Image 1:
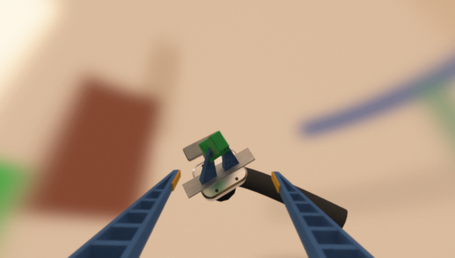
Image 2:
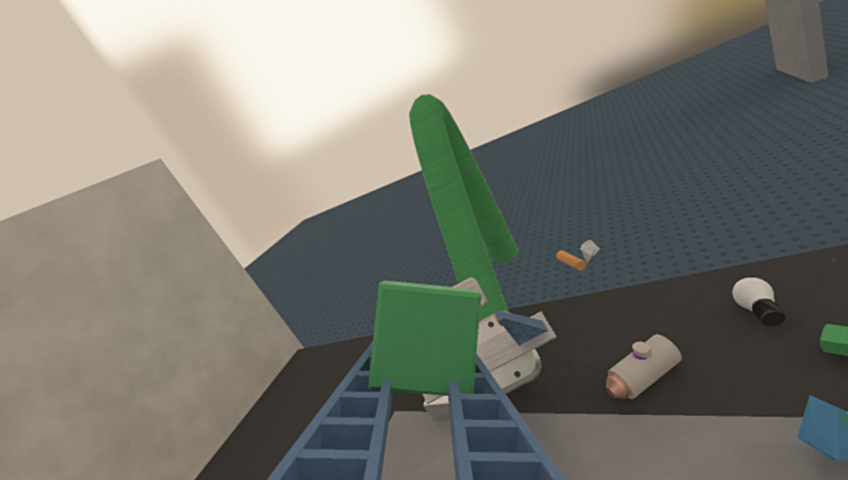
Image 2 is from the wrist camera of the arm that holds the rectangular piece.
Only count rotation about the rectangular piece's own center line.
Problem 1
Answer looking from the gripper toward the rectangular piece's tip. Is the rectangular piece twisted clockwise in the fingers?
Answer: Yes
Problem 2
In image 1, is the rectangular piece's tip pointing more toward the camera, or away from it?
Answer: Toward
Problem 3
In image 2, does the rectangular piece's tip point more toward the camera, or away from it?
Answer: Away
